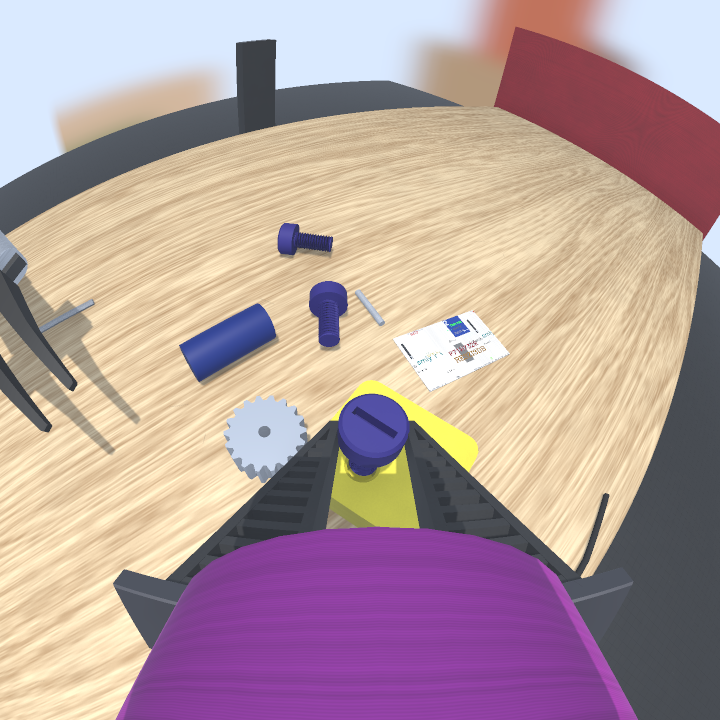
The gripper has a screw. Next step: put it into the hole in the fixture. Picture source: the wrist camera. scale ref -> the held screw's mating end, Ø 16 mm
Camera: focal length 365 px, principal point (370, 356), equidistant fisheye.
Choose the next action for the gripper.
It's lined up and straight, so slide it straight in.
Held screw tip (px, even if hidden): (363, 462)
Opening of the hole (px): (362, 465)
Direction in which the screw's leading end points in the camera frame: [-0.11, 0.60, 0.79]
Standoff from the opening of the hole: 3.7 mm
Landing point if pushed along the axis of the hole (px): (362, 465)
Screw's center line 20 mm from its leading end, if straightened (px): (367, 448)
